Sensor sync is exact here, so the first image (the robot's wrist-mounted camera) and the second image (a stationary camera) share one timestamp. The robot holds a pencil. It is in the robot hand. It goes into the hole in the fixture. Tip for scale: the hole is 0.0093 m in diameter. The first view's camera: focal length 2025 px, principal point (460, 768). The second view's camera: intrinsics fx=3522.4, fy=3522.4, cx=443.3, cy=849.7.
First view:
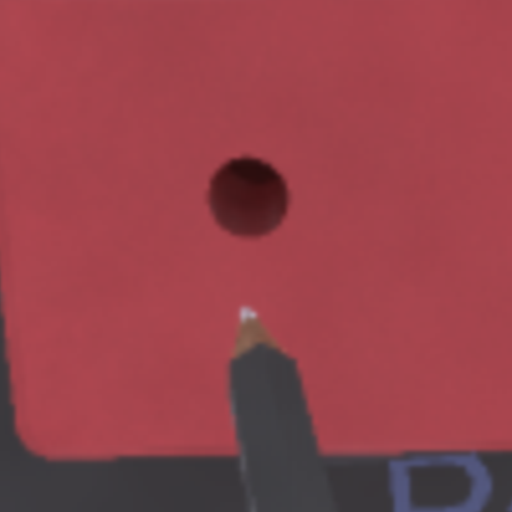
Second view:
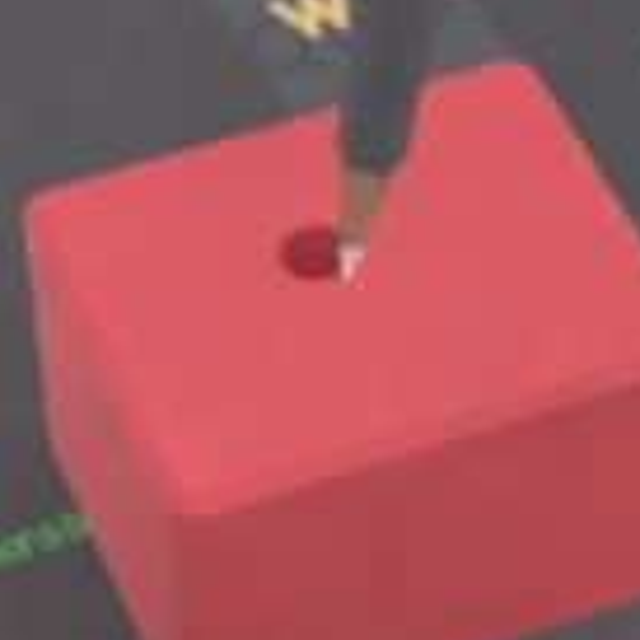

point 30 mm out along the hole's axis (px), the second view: (311, 62)
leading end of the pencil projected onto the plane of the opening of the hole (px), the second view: (347, 316)
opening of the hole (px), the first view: (248, 198)
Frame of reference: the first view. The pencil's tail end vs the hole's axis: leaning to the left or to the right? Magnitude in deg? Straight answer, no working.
7.1° right
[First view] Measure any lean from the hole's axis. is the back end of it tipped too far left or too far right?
right
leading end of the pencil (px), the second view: (346, 272)
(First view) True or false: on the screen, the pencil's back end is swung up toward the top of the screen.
False
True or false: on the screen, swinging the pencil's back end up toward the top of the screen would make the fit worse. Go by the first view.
False
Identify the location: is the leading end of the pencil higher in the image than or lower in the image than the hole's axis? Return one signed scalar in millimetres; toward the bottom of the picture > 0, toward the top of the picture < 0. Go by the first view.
+11.0
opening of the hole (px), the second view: (315, 252)
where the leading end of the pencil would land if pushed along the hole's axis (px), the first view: (249, 293)
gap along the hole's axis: 7.3 mm
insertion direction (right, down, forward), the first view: [-0.05, -0.48, 0.87]
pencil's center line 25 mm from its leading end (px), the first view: (266, 398)
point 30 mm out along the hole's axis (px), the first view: (234, 268)
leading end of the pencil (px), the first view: (246, 310)
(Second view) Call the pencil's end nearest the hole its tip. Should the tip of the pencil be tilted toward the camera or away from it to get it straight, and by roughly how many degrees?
Toward the camera, 1.8°
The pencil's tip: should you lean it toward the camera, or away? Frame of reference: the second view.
toward
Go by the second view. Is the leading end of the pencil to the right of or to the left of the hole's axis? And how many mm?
3.6 mm right
